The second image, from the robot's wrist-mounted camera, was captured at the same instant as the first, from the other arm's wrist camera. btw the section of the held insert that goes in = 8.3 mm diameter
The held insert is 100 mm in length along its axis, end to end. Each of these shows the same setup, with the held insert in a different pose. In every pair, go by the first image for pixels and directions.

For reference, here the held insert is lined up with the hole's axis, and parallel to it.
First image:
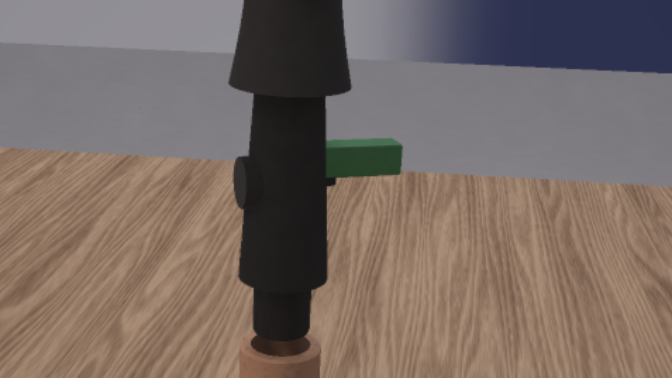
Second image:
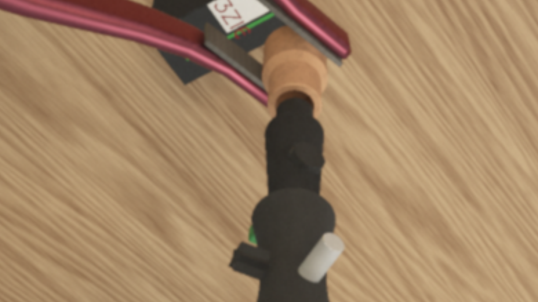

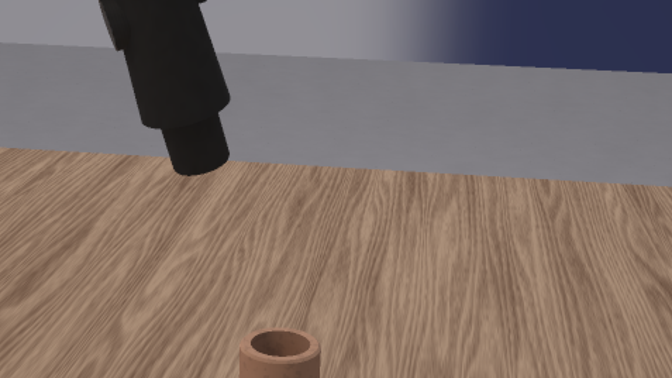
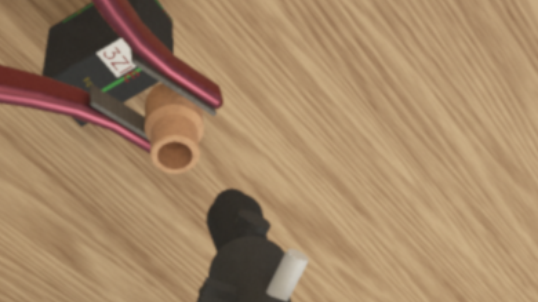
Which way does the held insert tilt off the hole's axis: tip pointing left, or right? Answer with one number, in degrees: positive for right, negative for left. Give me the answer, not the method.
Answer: +15
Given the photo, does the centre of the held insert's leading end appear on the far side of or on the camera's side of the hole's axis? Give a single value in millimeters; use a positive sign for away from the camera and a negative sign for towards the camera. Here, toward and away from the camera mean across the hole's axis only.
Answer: +6.5
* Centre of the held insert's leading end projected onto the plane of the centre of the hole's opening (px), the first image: (201, 323)

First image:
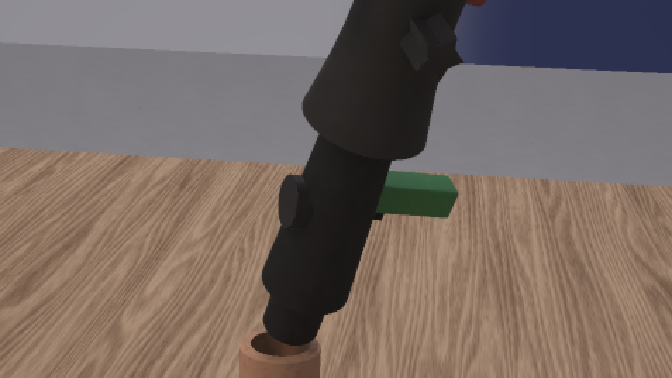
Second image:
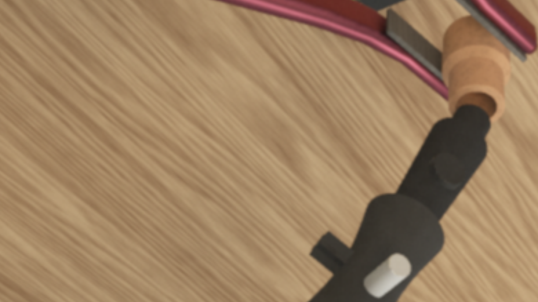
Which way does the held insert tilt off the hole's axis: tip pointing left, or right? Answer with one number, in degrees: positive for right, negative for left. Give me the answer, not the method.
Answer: -13
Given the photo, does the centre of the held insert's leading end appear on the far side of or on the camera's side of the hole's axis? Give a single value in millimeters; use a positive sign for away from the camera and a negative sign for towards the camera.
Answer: +0.6
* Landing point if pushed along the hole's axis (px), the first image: (289, 341)

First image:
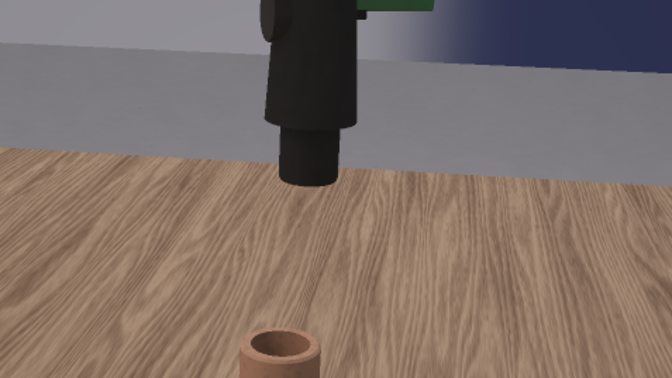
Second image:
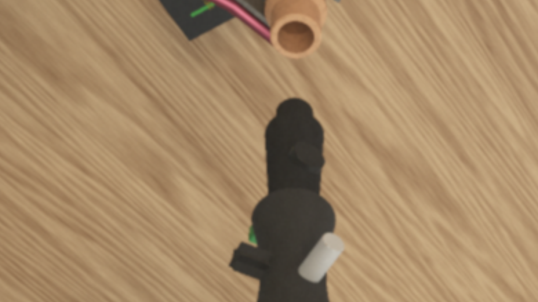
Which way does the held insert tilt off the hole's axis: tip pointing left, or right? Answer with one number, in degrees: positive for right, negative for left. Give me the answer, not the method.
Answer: 0
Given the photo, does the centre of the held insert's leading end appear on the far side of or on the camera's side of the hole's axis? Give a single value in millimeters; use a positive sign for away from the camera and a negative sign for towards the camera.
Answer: +2.9
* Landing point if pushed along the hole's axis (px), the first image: (300, 335)

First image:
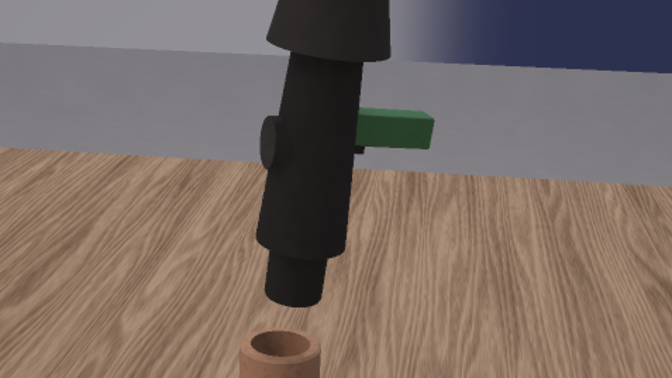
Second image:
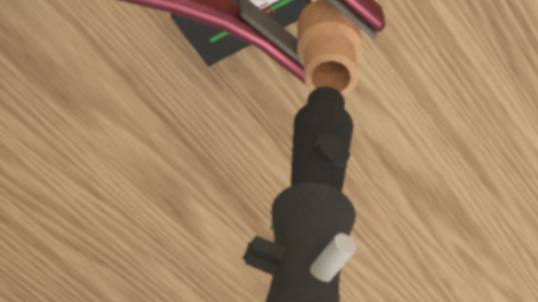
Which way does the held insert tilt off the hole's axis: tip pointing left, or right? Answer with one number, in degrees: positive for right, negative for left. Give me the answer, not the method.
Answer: -5
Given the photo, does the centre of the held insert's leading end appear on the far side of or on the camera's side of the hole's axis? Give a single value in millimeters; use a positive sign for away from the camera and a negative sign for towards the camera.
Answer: -0.2
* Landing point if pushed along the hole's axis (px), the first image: (290, 344)

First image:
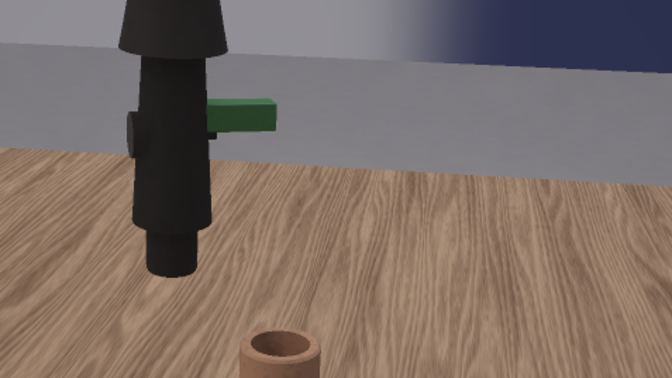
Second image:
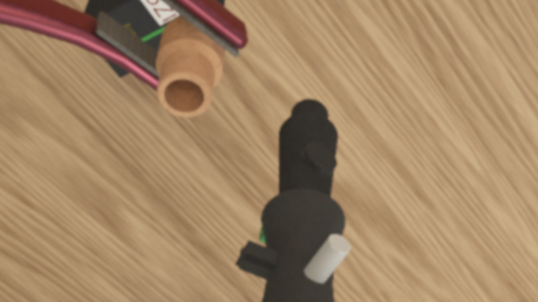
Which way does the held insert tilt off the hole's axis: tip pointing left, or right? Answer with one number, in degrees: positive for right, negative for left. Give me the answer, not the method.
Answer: -1
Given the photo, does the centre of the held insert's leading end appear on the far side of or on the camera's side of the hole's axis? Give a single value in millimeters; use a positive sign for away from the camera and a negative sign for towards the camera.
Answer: +21.9
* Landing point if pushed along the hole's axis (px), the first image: (171, 285)
